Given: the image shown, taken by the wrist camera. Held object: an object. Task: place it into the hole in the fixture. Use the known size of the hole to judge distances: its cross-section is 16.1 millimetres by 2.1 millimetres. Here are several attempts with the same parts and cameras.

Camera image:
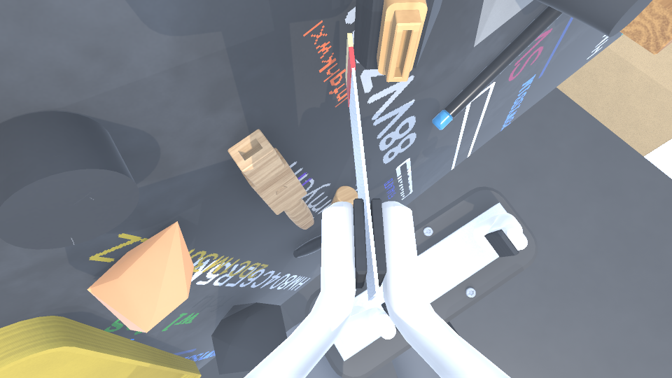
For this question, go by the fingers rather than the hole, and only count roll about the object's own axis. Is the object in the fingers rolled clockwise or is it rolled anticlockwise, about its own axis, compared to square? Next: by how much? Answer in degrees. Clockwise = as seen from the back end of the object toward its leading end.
0°
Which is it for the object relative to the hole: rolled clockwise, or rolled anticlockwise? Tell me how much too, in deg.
0°
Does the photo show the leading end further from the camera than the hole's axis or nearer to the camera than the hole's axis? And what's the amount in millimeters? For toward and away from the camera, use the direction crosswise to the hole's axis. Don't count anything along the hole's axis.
Nearer, 6.2 mm
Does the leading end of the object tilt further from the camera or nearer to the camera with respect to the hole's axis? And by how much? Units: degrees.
Nearer, 4°
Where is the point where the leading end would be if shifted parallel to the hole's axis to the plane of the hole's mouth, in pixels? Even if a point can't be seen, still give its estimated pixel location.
[347, 47]

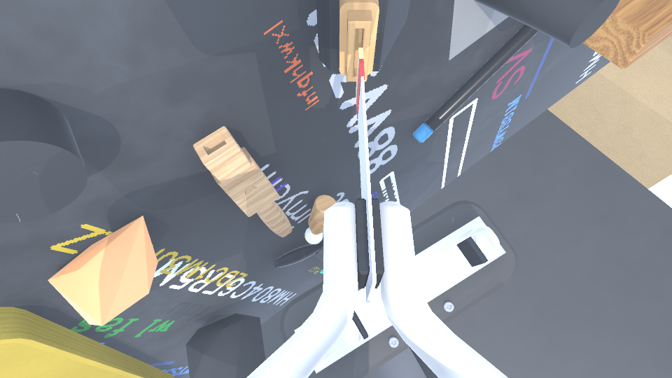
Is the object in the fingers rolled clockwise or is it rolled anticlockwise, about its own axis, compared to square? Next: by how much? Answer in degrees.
0°
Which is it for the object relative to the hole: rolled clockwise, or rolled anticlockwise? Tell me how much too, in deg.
0°
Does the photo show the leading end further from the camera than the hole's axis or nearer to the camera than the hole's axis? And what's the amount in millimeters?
0.0 mm
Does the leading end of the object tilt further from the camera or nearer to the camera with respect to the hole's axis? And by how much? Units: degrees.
0°
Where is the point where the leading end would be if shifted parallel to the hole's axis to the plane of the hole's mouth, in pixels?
[358, 55]

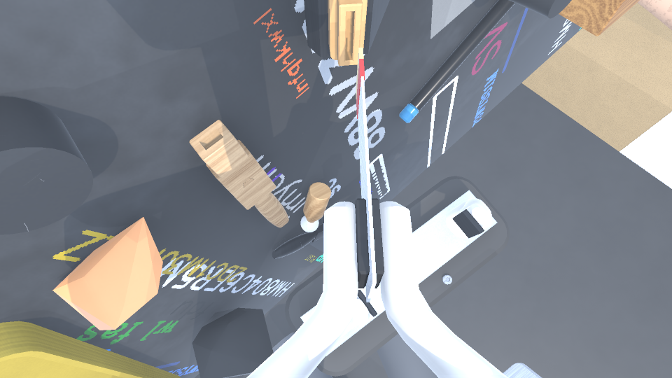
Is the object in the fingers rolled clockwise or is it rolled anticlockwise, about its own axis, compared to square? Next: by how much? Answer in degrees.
0°
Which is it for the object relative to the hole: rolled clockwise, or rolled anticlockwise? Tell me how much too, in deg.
0°
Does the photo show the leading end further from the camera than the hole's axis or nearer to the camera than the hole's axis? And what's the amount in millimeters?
Further, 1.4 mm
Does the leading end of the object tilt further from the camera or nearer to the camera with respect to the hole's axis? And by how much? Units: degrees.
Further, 3°
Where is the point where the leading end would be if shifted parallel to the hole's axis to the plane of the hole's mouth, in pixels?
[353, 41]

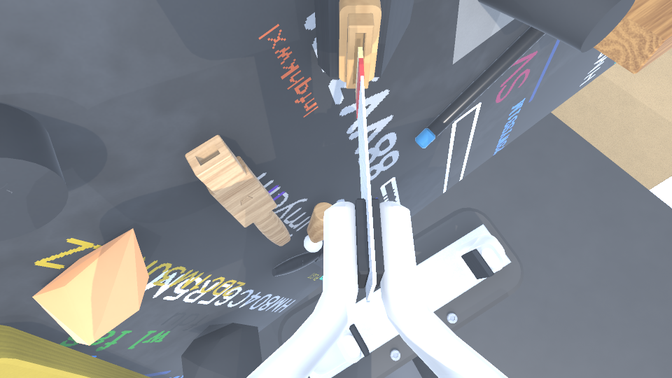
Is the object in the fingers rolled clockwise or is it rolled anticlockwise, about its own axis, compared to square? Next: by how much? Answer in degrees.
0°
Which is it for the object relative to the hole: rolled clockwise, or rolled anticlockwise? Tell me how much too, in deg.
0°
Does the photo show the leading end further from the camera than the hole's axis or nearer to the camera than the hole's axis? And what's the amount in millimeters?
Further, 3.0 mm
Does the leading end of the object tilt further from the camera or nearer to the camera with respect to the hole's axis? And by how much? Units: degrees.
0°
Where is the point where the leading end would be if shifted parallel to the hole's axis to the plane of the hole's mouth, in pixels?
[358, 70]

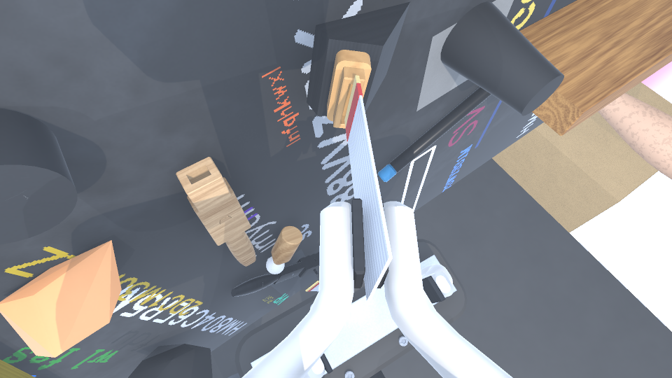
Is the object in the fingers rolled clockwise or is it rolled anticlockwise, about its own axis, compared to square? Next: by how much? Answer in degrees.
Clockwise, 10°
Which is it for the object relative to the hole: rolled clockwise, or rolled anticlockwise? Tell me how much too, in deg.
Clockwise, 2°
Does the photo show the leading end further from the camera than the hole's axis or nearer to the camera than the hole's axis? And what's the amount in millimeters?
Nearer, 4.3 mm
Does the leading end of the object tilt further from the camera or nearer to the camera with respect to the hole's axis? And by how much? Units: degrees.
Further, 10°
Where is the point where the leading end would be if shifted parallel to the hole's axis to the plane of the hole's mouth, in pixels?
[351, 94]

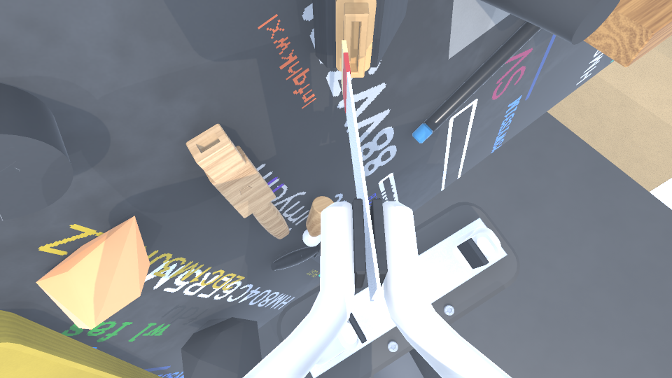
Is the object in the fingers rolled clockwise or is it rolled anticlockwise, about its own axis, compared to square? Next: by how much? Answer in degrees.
Anticlockwise, 1°
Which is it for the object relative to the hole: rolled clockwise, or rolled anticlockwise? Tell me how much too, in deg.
Anticlockwise, 1°
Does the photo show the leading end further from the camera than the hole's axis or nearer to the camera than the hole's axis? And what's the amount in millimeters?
Nearer, 0.4 mm
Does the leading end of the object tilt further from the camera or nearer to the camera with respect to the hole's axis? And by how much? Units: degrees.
Nearer, 5°
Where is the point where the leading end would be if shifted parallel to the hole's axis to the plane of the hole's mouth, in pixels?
[343, 48]

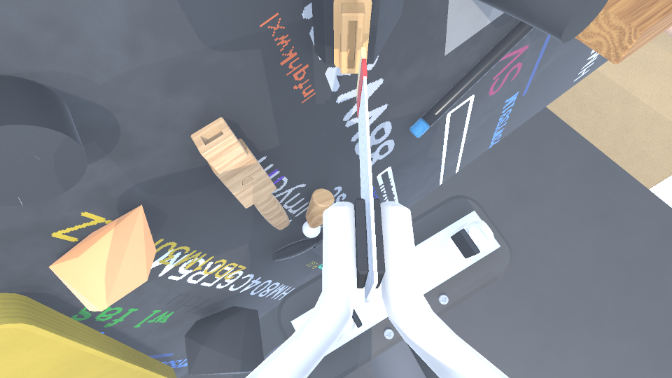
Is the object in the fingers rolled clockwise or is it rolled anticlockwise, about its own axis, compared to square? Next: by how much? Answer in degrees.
Clockwise, 2°
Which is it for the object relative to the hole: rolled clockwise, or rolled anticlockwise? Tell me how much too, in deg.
Clockwise, 2°
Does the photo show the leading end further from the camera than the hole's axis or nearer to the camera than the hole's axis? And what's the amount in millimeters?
Nearer, 0.5 mm
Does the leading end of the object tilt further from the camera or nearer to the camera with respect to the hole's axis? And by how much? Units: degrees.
0°
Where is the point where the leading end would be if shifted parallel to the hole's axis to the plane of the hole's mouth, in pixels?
[359, 45]
